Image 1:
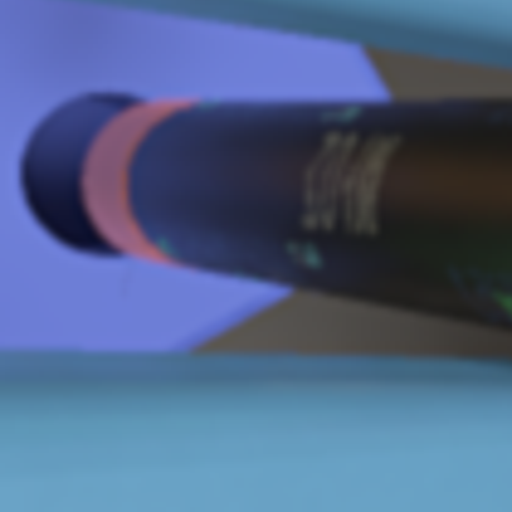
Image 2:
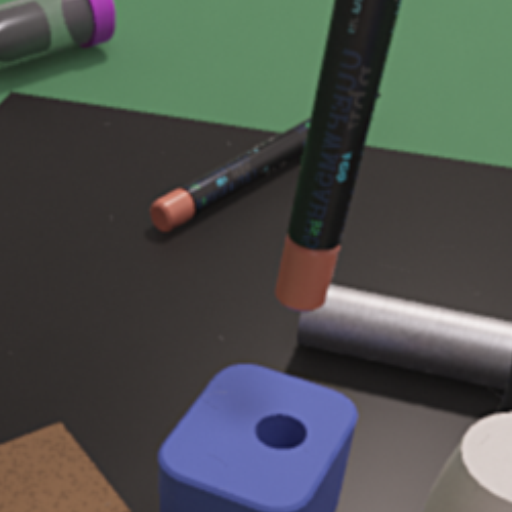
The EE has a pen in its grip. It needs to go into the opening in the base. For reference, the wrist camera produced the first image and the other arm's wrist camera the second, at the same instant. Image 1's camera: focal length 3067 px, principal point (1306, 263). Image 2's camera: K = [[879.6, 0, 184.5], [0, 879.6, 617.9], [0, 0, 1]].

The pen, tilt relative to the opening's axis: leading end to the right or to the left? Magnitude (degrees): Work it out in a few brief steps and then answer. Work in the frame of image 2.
Leading end at (299, 300)
30 mm back along its center line: (335, 143)
If it were straight, that would be at (320, 146)
The difference has a component of 14.8 px to the right
At about 5.81 px/mm, that's 14.8 / 5.81 = 2.5 mm
Its back end leans asin(2.5 / 30) = 5° that way, so its leading end points to the left
Answer: 5° left
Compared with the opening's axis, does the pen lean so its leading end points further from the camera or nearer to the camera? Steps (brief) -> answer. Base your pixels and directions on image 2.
If it were straight, the pen would be seen about 57° from end-on
It's seen about 60° from end-on
Its back end leans 60 - 57 = 3° further from the camera, so its leading end points nearer to the camera
Answer: Nearer
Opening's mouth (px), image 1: (109, 174)
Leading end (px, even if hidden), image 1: (166, 181)
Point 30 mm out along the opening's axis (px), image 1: (155, 178)
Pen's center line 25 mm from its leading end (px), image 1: (266, 191)
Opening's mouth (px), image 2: (281, 431)
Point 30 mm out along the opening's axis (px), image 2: (295, 319)
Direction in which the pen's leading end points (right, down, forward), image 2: [-0.11, 0.63, 0.77]
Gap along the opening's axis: 34.3 mm
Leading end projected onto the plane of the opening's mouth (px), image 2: (282, 431)
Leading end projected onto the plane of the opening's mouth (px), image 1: (112, 177)
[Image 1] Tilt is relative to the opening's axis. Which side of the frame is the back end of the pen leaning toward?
Right
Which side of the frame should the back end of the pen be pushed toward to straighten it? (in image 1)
Left
